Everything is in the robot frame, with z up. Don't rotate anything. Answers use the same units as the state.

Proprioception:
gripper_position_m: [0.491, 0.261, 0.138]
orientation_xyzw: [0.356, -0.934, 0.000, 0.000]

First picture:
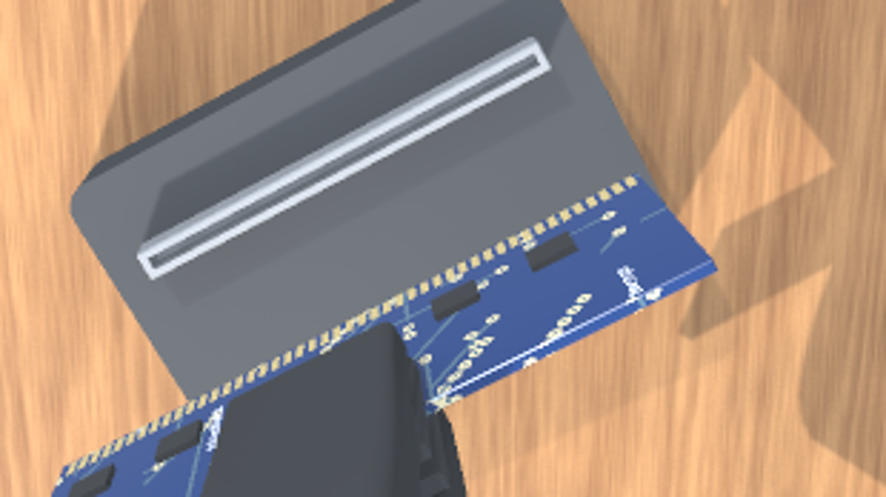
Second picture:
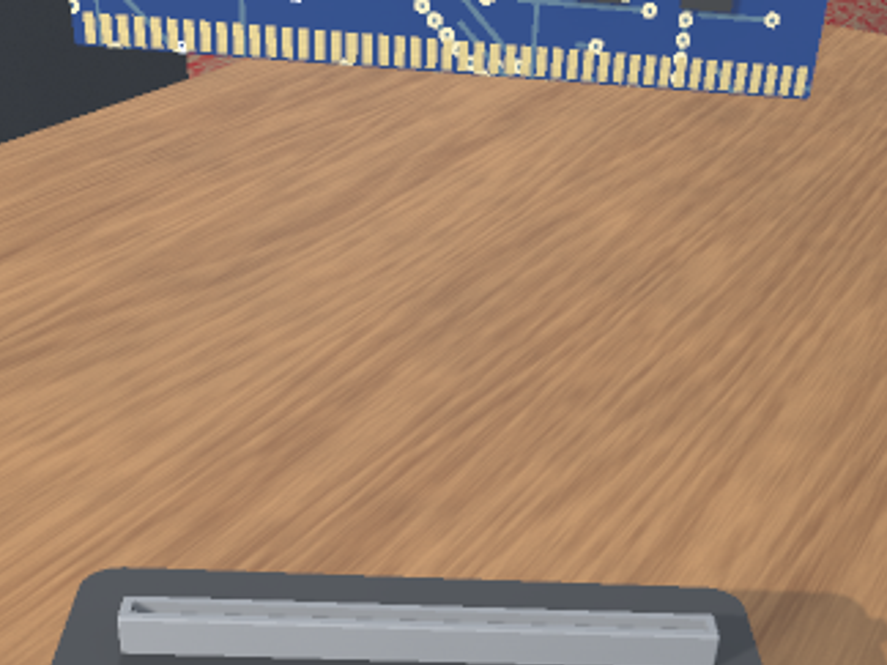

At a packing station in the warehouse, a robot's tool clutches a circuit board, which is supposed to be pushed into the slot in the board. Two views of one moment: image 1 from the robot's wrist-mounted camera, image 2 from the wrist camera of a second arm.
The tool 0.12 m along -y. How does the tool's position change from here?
[0.000, -0.120, 0.000]
